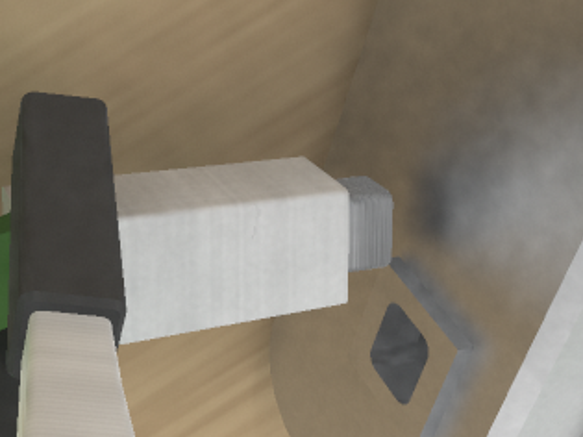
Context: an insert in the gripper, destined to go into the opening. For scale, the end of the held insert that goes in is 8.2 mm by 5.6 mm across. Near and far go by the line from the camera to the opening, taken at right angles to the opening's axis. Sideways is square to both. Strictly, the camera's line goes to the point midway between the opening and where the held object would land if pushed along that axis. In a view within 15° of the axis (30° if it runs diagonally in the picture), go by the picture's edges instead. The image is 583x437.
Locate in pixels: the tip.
(377, 220)
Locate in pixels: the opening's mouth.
(398, 353)
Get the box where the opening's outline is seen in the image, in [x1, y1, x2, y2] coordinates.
[367, 295, 432, 411]
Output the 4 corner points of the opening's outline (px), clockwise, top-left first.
(391, 295), (432, 347), (405, 411), (367, 358)
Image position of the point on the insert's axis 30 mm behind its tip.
(97, 259)
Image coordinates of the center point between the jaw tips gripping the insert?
(41, 228)
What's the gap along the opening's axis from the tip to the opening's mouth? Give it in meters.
0.002 m
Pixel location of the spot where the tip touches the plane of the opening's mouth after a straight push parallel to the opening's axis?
(390, 218)
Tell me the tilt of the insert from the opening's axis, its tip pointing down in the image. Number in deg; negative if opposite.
1
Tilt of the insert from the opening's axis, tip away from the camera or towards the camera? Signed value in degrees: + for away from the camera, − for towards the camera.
-7
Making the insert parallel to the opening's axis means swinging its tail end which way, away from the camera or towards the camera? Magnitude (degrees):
Towards, 7°
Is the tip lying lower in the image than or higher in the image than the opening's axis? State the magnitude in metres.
Higher, 0.013 m
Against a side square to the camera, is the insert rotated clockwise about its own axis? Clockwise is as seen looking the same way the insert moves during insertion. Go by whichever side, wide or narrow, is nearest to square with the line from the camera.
Yes
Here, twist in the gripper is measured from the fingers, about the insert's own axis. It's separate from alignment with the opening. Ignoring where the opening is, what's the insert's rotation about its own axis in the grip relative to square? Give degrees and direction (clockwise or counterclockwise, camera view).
20° counterclockwise
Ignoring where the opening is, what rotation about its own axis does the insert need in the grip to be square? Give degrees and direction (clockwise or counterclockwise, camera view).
20° clockwise
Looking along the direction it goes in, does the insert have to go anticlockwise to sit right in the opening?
No
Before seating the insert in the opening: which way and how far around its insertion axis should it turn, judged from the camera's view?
clockwise 20°
